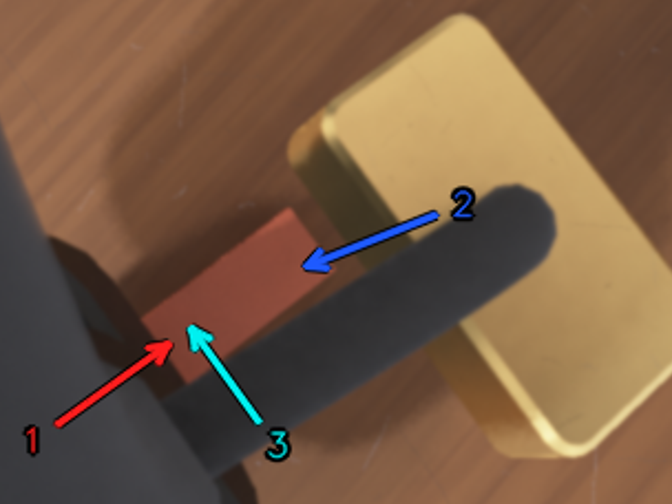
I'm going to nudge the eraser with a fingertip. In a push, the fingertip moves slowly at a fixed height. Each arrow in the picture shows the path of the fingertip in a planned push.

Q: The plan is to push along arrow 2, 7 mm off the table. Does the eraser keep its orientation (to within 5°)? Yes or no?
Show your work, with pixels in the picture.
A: The push goes from (434, 215) to (307, 266).
In the picture, it goes mostly left.
The center of mass is at (235, 296).
The push's line passes through the center of mass.
Pushing left, through the center of mass, slides it with almost no turn.
Answer: Yes
